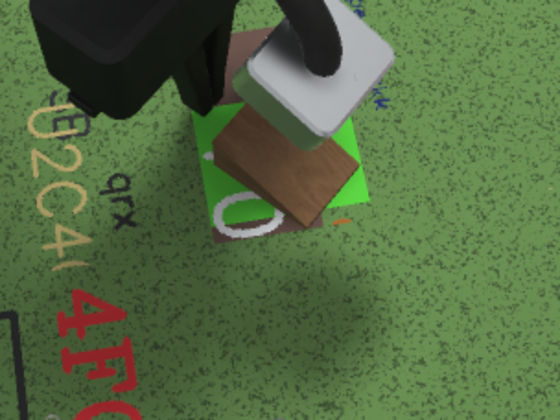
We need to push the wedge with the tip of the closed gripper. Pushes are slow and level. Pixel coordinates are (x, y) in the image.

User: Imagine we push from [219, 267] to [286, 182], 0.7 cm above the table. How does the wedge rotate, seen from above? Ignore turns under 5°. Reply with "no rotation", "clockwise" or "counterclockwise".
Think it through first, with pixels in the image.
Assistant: In the image, it goes mostly up.
The center of mass is at [274, 149].
The push's line passes right of the center of mass.
Pushing up, right of the center of mass, turns it counterclockwise.
Answer: counterclockwise
